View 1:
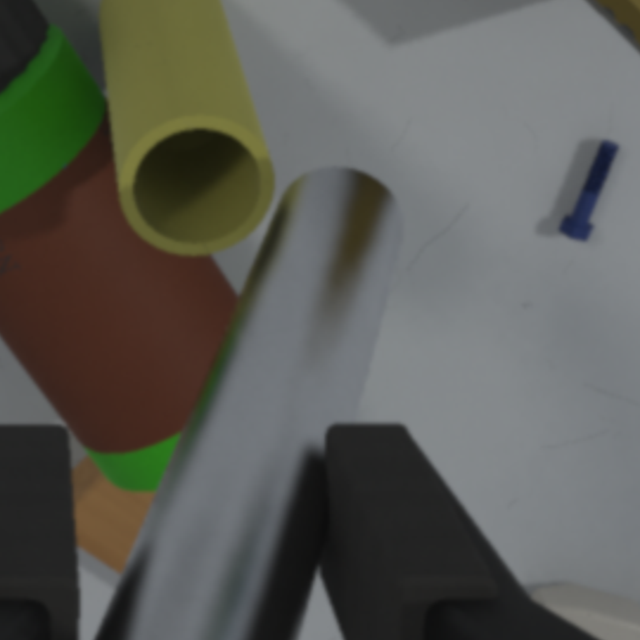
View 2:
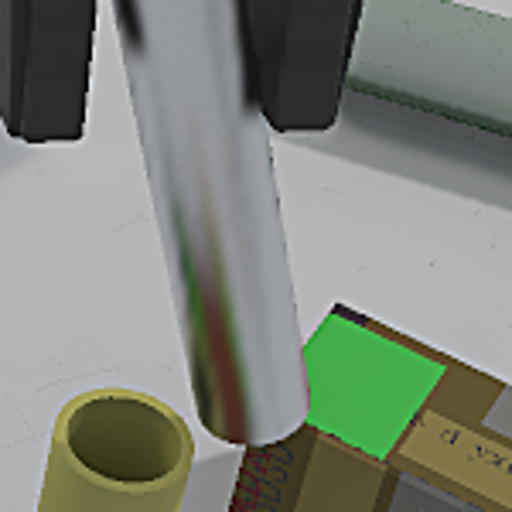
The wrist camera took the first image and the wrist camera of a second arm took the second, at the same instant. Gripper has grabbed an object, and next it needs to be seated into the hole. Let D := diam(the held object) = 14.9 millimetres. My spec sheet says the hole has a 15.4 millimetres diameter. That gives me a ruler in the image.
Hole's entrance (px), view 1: (196, 186)
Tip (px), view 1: (339, 225)
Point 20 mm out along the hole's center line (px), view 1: (214, 266)
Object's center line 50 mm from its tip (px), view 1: (258, 462)
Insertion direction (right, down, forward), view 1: [0.01, -0.45, 0.89]
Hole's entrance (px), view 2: (124, 439)
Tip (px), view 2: (252, 401)
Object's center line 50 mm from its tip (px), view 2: (203, 133)
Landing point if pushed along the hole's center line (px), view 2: (242, 440)
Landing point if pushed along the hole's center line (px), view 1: (328, 196)

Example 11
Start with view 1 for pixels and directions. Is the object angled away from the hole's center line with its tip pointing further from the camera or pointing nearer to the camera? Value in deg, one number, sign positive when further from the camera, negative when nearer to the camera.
6

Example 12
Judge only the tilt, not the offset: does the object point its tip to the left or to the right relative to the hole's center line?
Right

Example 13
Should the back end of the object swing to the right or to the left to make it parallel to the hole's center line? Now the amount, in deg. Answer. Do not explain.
Right, 17 deg

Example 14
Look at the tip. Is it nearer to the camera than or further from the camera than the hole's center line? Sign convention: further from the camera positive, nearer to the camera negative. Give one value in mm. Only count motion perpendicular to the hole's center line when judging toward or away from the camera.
6.2

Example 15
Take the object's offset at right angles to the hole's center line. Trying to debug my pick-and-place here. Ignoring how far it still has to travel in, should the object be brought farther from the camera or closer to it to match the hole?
Closer

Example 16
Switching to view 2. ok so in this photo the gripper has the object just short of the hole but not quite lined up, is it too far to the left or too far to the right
too far to the right

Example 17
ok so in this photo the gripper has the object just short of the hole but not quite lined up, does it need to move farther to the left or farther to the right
farther to the left
